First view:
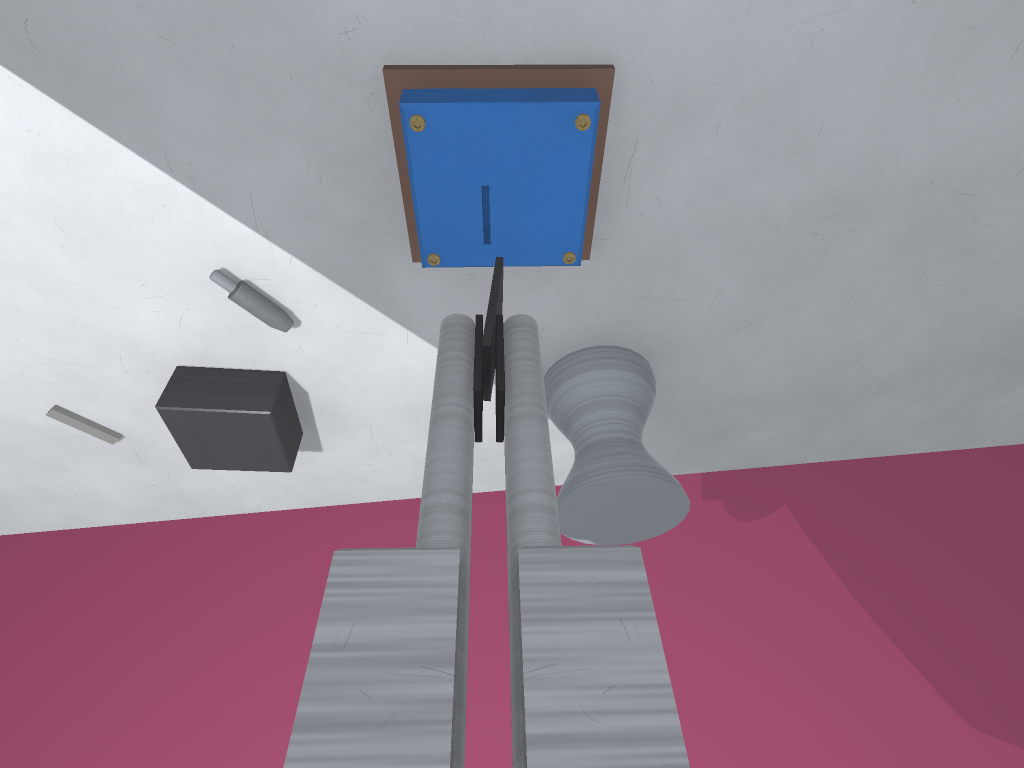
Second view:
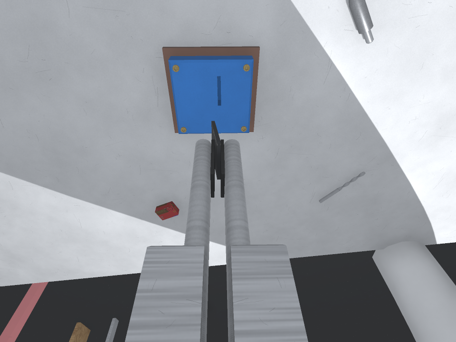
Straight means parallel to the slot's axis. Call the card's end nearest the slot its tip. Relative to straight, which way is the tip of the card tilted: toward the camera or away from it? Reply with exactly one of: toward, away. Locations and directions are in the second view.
away
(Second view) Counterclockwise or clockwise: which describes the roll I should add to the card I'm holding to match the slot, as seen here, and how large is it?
Counterclockwise, 1.5°.
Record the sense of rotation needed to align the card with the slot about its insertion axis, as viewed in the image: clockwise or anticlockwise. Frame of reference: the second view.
anticlockwise
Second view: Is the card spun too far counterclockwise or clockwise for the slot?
Clockwise
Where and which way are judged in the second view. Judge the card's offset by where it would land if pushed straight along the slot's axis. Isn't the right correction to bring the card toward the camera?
Yes
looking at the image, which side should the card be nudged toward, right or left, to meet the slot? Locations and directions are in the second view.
right
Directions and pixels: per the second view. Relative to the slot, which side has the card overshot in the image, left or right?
Left
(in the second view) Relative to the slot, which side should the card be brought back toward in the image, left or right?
Right
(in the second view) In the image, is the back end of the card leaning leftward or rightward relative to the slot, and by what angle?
Rightward, 6.7°
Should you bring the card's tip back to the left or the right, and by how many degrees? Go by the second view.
The right, 6.7°
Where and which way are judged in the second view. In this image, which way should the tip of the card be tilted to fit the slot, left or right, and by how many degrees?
Right, 6.7 degrees
